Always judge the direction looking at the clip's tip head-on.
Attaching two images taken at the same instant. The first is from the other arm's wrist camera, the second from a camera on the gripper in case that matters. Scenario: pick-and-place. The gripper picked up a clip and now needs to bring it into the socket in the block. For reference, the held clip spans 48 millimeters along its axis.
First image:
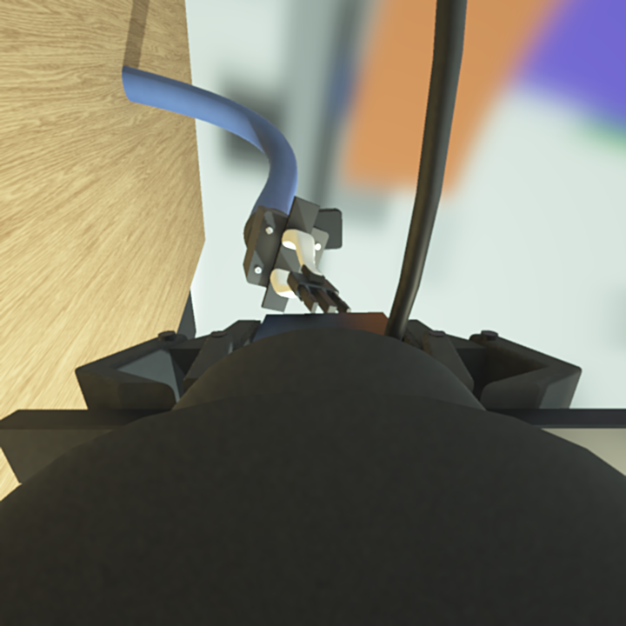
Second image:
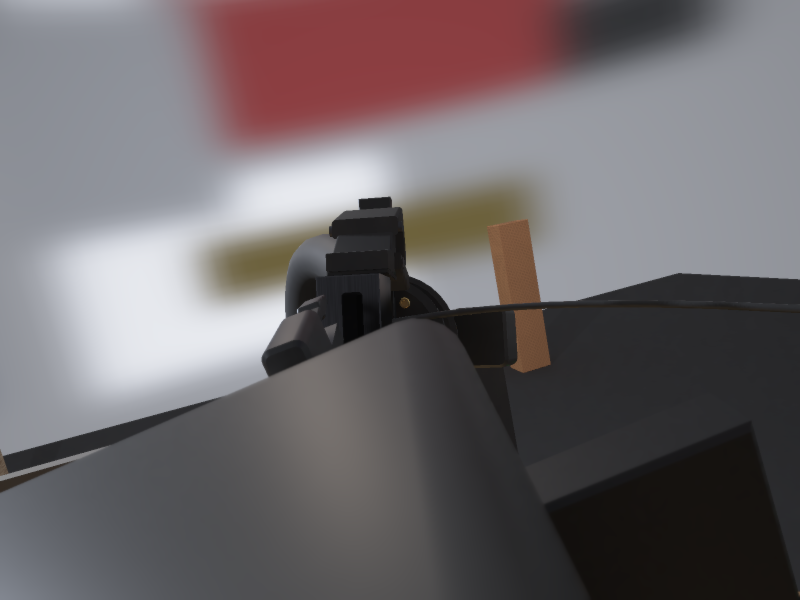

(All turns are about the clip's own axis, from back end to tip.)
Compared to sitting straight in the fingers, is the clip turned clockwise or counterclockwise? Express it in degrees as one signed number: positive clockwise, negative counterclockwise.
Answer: -2.6
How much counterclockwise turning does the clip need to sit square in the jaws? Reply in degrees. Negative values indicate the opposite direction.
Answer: -2.6
